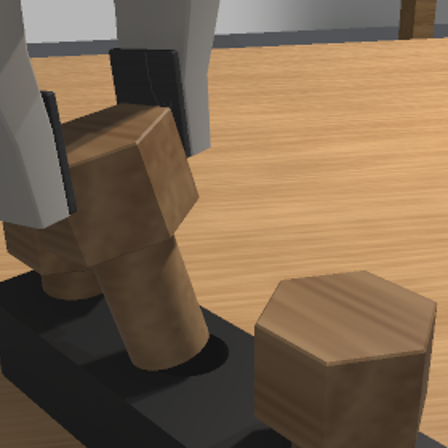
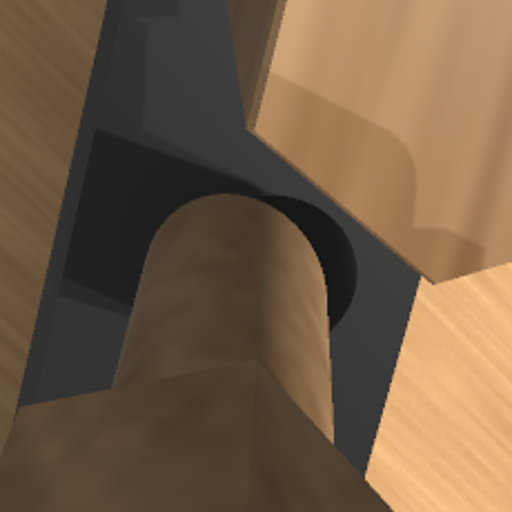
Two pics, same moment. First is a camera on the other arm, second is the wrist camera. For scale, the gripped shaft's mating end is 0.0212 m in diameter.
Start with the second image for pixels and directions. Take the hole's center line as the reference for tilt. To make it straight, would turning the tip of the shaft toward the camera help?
Yes

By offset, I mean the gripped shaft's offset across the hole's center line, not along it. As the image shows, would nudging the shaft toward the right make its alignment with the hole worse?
No

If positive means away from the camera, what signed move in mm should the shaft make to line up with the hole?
+3 mm

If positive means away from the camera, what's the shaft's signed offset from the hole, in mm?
-3 mm

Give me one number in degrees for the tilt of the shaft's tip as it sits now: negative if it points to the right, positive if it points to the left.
-8°

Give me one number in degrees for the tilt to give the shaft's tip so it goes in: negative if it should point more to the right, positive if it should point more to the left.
+8°
